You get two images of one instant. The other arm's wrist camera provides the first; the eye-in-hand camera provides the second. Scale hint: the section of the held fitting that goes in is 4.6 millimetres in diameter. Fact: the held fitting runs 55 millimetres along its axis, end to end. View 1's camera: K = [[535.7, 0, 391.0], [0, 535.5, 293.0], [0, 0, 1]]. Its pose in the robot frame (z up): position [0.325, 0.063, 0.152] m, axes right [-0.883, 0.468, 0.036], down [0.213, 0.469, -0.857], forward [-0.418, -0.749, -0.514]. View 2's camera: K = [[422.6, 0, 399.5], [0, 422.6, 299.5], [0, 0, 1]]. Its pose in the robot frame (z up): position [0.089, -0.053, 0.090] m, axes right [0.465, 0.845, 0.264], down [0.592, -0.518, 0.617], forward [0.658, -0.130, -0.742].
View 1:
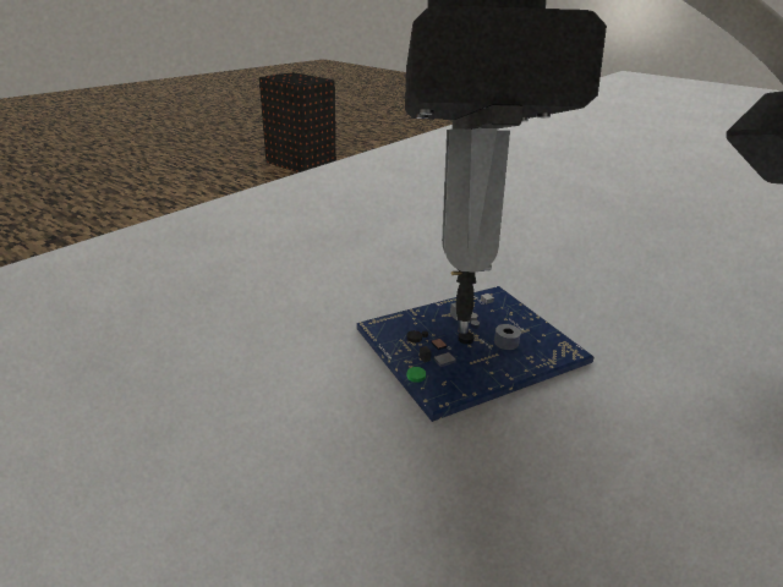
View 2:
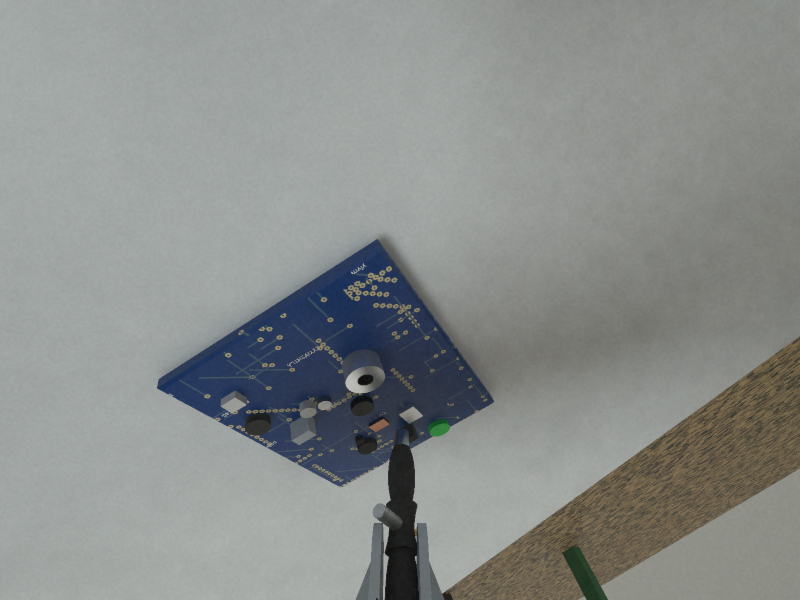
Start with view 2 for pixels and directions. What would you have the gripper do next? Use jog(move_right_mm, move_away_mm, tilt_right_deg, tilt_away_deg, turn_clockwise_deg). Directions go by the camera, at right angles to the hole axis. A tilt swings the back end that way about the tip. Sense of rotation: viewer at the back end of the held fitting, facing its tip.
jog(-5.9, -23.5, 15, 2, 0)

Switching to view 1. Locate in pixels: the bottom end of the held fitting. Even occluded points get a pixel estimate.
(462, 331)

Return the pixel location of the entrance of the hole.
(508, 331)

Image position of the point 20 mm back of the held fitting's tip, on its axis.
(465, 287)

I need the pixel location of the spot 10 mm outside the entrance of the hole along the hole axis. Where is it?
(511, 312)

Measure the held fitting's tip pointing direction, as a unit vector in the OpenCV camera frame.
[-0.03, 0.96, 0.27]

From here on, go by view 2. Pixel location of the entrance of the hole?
(365, 380)

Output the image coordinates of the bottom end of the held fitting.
(401, 432)

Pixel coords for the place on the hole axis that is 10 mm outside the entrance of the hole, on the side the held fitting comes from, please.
(373, 408)

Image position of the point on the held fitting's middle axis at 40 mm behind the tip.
(401, 578)

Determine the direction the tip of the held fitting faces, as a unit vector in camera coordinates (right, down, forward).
[0.00, -0.65, 0.76]

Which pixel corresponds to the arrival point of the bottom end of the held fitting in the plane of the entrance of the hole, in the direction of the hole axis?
(397, 418)

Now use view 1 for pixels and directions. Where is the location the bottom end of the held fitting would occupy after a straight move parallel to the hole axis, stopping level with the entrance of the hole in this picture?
(461, 341)

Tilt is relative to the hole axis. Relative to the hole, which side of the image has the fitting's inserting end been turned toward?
Right

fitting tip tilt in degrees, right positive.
4

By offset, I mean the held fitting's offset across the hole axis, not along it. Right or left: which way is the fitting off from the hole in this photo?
It's off to the left.

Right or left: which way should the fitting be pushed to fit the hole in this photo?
It should be pushed to the right.
